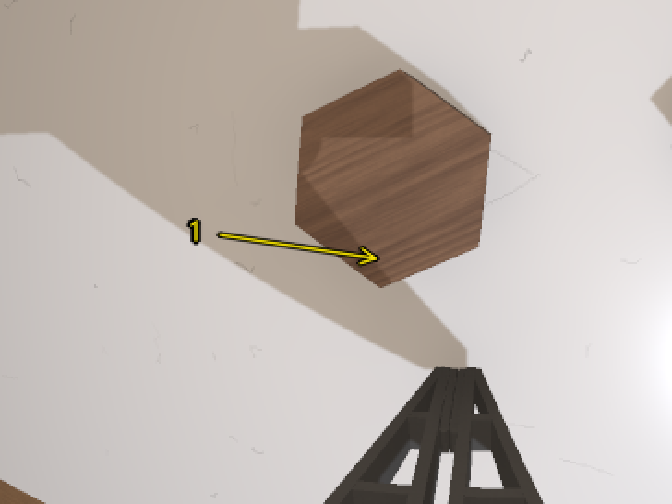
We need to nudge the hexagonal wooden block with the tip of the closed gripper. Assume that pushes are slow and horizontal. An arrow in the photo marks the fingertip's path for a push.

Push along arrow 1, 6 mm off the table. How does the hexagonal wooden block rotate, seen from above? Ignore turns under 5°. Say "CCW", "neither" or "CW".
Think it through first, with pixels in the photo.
The push goes from (219, 234) to (375, 258).
In the photo, it goes mostly right.
The center of mass is at (395, 177).
The push's line passes below the center of mass.
Pushing right, below the center of mass, turns it counterclockwise.
Answer: CCW
